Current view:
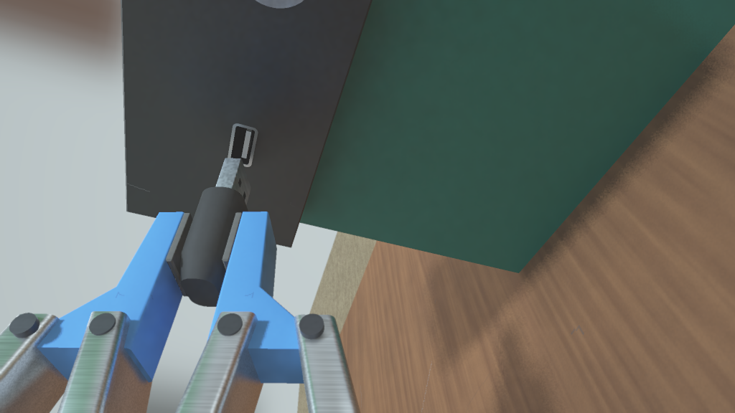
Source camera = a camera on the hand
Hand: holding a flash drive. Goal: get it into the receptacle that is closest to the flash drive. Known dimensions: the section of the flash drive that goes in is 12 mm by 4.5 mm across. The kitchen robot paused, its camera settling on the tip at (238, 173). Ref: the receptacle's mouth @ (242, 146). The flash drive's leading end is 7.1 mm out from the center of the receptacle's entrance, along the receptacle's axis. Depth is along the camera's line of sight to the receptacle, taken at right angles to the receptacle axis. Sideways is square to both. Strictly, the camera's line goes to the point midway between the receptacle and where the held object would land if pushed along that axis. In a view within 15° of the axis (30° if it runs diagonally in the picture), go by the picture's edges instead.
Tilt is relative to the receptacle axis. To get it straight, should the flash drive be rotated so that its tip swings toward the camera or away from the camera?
Away from the camera
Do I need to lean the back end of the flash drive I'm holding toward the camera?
Yes.
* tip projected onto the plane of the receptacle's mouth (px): (243, 156)
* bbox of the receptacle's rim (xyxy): [230, 125, 255, 165]
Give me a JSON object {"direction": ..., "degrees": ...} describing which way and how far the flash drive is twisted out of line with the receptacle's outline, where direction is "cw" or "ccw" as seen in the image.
{"direction": "ccw", "degrees": 19}
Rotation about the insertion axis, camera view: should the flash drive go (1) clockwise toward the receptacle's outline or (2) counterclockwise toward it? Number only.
1
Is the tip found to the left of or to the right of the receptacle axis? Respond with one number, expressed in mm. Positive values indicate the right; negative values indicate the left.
+1.2
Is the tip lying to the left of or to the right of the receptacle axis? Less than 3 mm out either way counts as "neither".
neither
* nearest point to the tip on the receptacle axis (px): (237, 162)
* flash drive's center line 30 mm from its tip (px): (210, 268)
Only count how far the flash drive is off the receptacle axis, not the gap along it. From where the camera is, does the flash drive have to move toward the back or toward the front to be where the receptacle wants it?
front
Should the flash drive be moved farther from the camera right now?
No
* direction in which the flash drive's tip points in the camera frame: [0.06, -0.77, 0.63]
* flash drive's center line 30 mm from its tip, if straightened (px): (211, 259)
